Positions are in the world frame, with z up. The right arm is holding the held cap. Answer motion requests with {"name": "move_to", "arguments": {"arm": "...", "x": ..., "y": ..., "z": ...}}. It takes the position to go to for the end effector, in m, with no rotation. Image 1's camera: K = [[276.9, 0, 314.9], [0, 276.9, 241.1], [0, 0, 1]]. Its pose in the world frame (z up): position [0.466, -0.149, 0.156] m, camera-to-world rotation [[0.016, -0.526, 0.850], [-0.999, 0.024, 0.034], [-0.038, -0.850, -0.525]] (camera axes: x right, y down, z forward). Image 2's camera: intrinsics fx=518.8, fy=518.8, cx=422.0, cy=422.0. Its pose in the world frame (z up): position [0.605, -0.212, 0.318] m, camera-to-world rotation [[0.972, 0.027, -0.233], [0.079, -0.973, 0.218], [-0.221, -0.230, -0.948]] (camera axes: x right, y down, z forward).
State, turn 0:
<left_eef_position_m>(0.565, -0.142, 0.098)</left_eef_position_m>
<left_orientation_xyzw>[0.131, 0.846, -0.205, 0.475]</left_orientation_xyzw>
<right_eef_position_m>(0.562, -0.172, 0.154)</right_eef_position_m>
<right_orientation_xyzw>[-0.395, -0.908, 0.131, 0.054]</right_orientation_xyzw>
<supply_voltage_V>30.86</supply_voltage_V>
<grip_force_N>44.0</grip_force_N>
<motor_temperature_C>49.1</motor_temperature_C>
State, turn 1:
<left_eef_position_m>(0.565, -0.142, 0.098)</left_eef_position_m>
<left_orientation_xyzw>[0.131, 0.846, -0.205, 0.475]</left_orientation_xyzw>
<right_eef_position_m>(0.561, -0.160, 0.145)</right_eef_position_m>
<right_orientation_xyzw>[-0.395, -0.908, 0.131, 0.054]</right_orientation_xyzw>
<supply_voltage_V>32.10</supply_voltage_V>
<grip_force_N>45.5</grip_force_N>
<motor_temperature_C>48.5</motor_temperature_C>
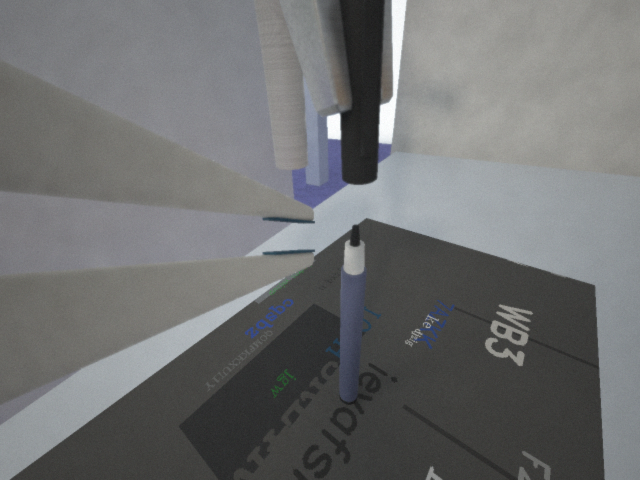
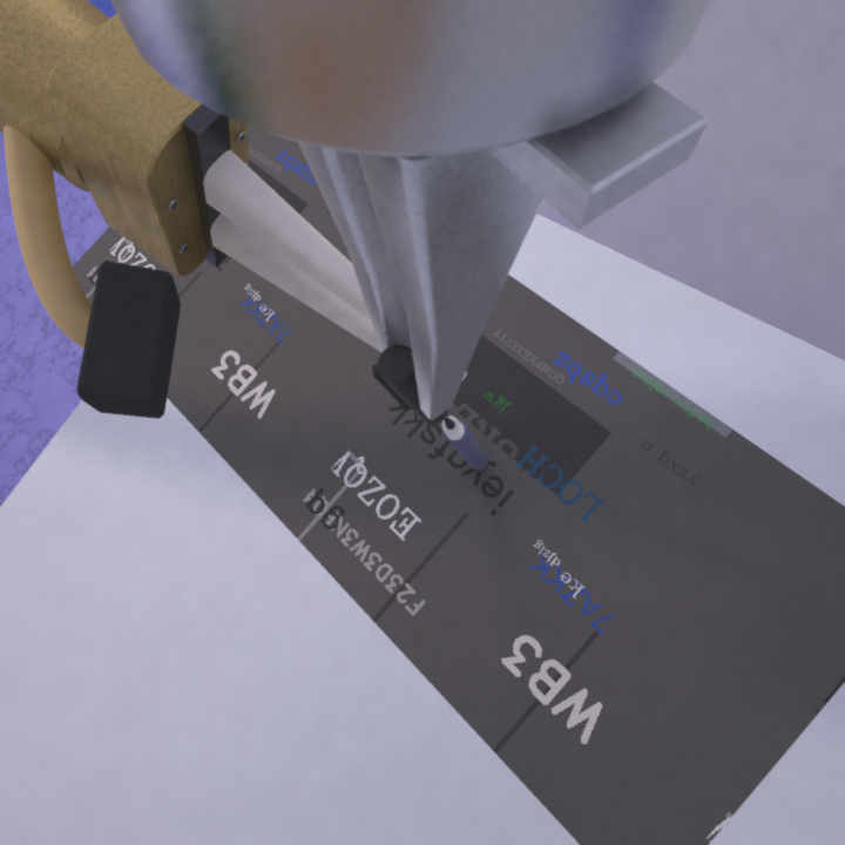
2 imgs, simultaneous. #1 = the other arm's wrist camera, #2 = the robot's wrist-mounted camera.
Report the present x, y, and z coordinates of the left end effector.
(0.565, -0.142, 0.098)
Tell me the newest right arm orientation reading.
[-0.395, -0.908, 0.131, 0.054]
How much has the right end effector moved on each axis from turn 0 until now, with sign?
(-0.001, 0.012, -0.009)
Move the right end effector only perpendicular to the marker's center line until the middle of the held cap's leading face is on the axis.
{"name": "move_to", "arguments": {"arm": "right", "x": 0.563, "y": -0.160, "z": 0.145}}
